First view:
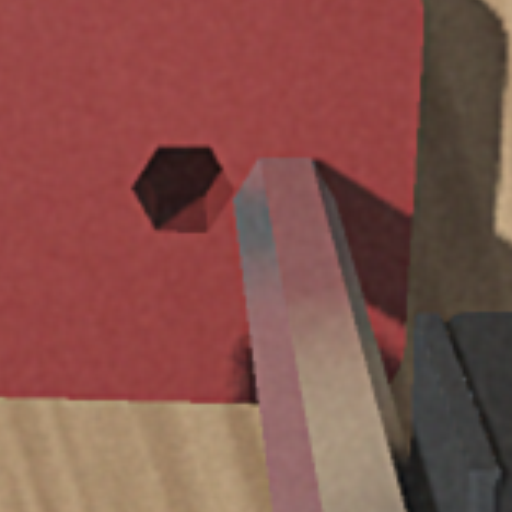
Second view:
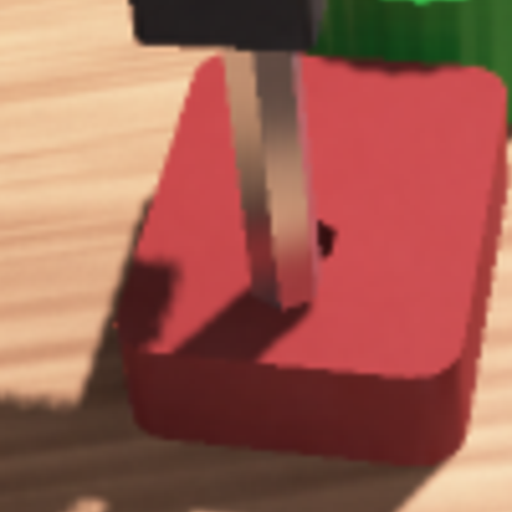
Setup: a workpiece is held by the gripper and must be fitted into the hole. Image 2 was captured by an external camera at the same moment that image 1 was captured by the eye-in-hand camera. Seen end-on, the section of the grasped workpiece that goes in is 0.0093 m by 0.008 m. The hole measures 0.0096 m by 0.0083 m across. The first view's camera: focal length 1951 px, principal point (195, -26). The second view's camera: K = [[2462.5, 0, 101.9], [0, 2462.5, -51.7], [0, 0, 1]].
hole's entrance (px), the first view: (183, 189)
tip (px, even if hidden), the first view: (283, 197)
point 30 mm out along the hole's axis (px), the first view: (186, 307)
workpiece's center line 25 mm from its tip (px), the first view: (303, 295)
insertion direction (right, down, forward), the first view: [-0.02, -0.19, 0.98]
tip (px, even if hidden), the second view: (287, 286)
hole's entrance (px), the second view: (302, 240)
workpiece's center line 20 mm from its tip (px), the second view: (274, 169)
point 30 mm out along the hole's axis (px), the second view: (284, 63)
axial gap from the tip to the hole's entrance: 1 mm
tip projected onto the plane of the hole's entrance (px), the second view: (287, 292)
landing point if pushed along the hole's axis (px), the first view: (283, 194)

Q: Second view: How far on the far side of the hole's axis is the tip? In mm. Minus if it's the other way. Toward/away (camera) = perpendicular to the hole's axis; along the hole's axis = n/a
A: -9

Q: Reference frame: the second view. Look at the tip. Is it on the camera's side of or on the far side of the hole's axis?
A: camera's side

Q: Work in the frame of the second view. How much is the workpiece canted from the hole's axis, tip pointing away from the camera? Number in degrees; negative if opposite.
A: 0

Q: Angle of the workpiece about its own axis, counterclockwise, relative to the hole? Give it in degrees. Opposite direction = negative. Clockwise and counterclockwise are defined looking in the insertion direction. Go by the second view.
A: +2

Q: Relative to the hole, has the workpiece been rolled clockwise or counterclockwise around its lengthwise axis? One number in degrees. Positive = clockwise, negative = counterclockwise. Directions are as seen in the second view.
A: -2

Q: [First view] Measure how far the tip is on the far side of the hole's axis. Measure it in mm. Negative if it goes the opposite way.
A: +2

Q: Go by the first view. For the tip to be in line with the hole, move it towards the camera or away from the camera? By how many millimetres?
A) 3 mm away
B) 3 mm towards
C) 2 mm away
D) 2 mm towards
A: D

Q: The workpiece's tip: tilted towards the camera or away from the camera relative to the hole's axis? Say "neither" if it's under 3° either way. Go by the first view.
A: neither
